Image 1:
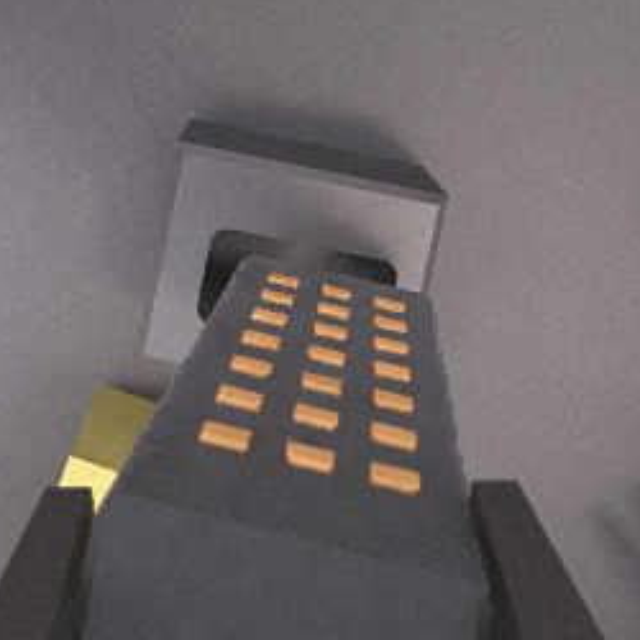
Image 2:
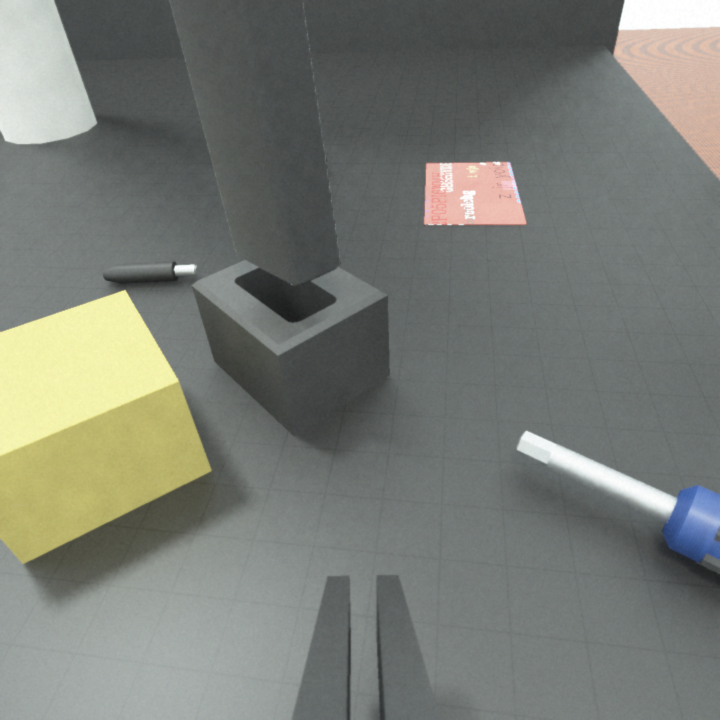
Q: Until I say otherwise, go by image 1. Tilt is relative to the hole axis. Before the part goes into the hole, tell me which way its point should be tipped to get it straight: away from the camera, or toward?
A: Toward
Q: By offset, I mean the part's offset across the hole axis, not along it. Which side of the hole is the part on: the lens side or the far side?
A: the far side
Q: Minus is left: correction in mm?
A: -5.4 mm
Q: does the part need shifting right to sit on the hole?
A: no
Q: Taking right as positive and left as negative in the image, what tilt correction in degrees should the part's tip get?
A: -5°
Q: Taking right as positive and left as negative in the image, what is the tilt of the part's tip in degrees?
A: 5°
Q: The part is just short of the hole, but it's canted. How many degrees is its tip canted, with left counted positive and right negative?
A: -5°
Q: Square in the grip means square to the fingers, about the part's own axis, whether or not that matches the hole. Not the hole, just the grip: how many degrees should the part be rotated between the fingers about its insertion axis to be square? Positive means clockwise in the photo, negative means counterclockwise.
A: -13°
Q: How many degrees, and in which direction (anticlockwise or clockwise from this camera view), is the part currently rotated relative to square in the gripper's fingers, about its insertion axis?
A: 13°, clockwise
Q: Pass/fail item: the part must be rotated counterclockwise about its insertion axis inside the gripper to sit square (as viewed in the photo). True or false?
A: True
